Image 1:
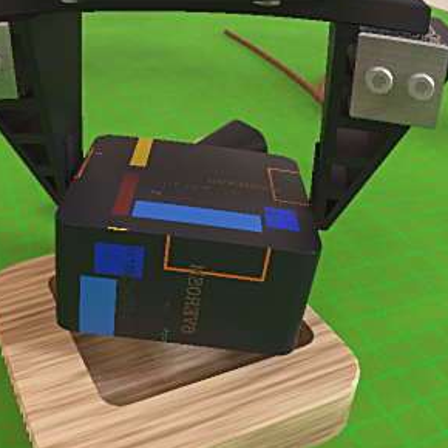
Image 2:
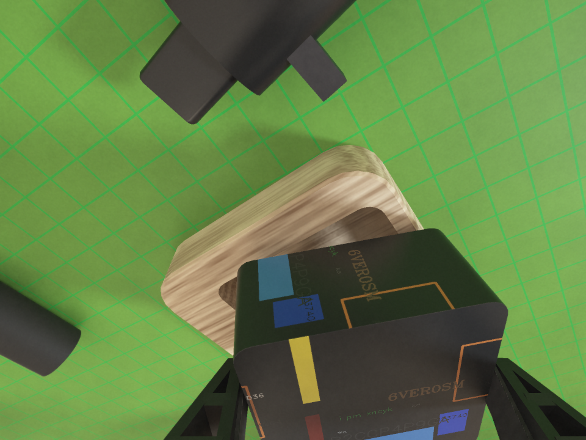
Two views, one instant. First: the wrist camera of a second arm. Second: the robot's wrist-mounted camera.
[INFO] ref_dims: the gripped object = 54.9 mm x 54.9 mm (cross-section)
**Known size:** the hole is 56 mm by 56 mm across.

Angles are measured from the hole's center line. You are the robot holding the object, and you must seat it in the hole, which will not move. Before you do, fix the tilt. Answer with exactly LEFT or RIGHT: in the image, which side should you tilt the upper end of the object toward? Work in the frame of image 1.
LEFT

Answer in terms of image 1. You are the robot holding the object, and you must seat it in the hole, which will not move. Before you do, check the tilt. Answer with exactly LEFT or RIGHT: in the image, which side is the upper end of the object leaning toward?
RIGHT

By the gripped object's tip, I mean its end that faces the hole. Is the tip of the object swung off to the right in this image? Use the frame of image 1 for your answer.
No.

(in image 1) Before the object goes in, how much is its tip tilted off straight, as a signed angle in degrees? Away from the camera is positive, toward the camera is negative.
-3°

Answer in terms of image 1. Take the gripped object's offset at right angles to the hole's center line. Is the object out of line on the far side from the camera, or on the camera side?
On the far side from the camera, 2 mm.

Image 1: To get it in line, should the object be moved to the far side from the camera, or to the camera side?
To the camera side, 2 mm.

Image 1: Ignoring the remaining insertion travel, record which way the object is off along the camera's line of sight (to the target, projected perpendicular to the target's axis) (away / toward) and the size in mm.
Away, 2 mm

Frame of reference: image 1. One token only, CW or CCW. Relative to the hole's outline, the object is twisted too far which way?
CW

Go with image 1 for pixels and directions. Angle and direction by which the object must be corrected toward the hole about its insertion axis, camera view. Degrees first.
27° counterclockwise

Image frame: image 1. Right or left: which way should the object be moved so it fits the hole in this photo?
left

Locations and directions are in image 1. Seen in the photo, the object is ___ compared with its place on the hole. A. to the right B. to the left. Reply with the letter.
A

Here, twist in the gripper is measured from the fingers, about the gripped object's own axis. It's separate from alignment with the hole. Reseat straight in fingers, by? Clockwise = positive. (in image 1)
+8°

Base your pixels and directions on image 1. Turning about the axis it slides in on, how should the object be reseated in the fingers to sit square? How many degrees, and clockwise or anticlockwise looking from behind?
8 degrees clockwise

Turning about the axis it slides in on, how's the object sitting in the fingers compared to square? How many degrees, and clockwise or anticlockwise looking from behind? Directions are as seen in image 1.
8 degrees anticlockwise
